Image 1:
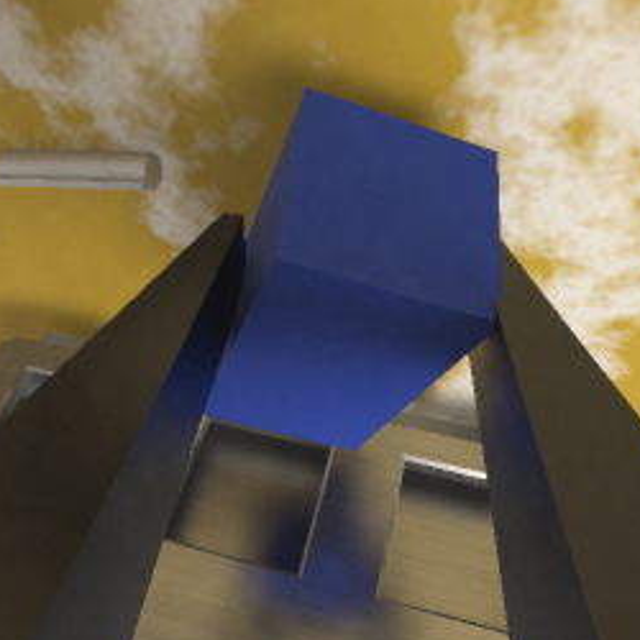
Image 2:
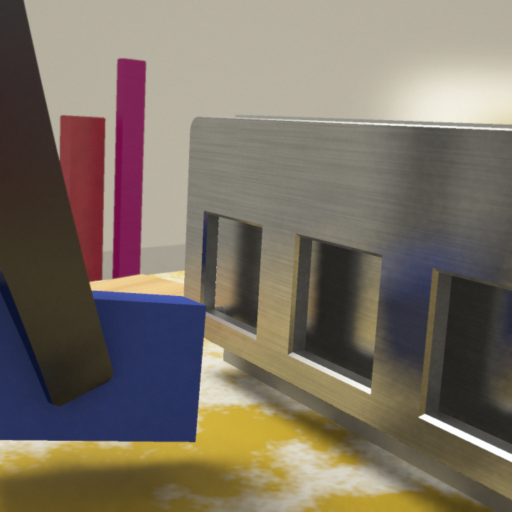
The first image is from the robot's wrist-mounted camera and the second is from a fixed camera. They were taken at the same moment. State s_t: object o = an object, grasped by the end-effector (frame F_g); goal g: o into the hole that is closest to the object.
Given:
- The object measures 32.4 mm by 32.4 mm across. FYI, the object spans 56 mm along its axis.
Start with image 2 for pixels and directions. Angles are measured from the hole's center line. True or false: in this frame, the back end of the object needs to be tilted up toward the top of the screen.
False
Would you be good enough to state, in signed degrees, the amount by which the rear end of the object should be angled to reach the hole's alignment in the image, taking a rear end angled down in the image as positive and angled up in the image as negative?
+10°
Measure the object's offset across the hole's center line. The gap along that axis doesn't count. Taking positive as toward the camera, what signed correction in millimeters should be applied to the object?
+11.5 mm
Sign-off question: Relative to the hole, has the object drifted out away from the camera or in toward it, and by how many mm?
Out away from the camera, 11.5 mm
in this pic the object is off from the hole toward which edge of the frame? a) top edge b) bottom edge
b
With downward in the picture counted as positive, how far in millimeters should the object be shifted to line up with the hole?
-9.3 mm
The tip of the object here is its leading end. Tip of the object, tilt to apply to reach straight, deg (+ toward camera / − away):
-17°
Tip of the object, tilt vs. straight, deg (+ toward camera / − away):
17°
